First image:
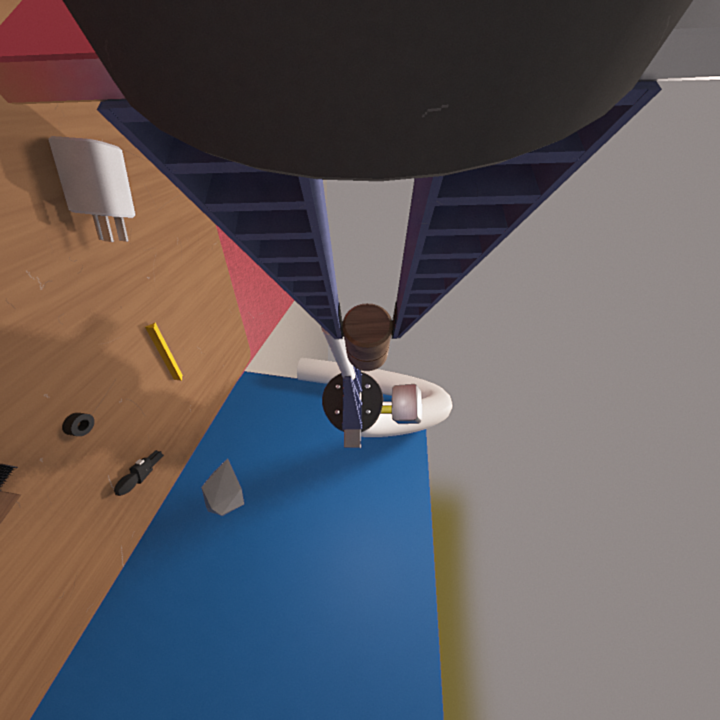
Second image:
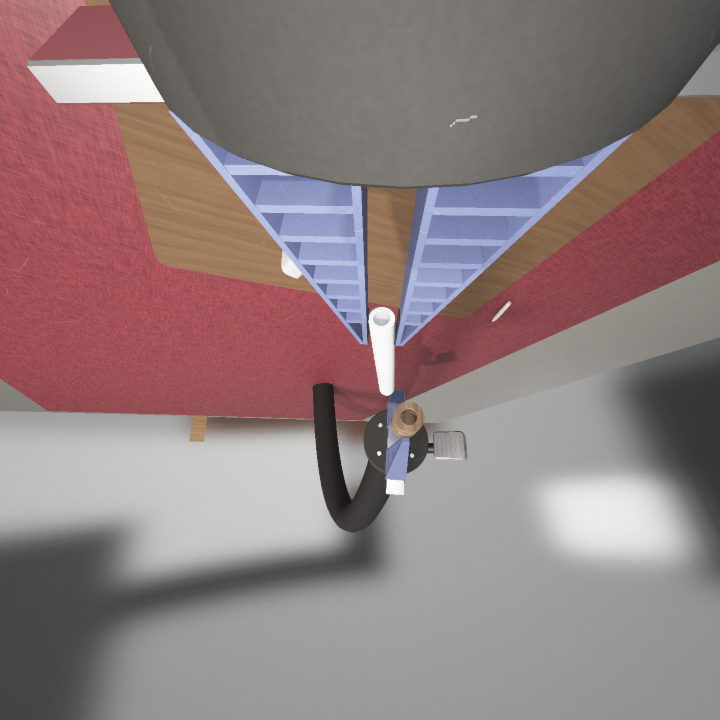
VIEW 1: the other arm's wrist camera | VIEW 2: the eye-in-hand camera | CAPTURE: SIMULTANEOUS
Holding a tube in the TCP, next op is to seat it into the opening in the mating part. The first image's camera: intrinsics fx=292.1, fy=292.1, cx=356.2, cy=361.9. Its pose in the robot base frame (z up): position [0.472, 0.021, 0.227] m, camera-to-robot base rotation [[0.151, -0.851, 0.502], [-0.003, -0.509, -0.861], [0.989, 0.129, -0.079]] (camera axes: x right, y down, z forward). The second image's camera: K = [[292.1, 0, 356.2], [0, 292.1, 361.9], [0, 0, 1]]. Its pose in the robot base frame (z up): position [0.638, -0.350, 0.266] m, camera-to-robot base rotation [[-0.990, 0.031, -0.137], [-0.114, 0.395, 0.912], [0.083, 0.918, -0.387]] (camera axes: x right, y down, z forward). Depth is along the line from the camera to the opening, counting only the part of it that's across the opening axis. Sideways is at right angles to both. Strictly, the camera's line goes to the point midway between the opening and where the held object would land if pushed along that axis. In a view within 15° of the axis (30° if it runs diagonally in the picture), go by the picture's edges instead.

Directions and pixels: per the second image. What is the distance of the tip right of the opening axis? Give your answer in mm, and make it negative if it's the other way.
-24.0

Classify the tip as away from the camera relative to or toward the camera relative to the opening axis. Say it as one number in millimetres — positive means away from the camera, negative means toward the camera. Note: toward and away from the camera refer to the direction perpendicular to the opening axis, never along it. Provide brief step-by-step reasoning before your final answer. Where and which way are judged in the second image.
The second image: tip at (386, 388), opening at (409, 416)
The first image: tip at (330, 326), opening at (367, 351)
Let g be the gap along the axis, d the offset away from the second image's camera, and s the offset to the right in the second image
s ≈ -24.0 mm
In the second image it looks 10.7 mm out along the axis: 0.24 g + 0.95 d + 0.2 s = 10.7
In the first image it looks -15.8 mm out along the axis: 0.4 g + 0.29 d + 0.87 s = -15.8
Solving: g = 1.1 mm, d = 16.0 mm
Final answer: 16.0

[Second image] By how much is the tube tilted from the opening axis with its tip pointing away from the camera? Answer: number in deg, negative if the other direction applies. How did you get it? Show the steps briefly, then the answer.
If it were straight, the tube would be seen about 18° from end-on
It's seen about 15° from end-on
Its back end leans 18 - 15 = 3° toward the camera, so its tip points away from the camera
Final answer: 3

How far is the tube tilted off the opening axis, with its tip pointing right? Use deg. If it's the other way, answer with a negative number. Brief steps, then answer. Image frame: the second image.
Tip at (386, 388)
50 mm back along its center line: (385, 368)
If it were straight, that would be at (390, 365)
The difference has a component of 4.1 px left
At about 1.49 px/mm, that's 4.1 / 1.49 = 2.8 mm
Its back end leans asin(2.8 / 50) = 3° that way, so its tip points right
Final answer: 3
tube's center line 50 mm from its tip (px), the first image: (340, 352)
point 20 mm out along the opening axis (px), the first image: (366, 364)
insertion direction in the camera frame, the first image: [-0.03, -0.37, -0.93]
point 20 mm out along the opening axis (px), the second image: (412, 410)
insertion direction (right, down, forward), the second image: [0.04, 0.38, 0.92]
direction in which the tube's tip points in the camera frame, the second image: [0.12, 0.35, 0.93]
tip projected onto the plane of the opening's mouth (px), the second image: (386, 388)
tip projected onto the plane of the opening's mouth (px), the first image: (330, 325)
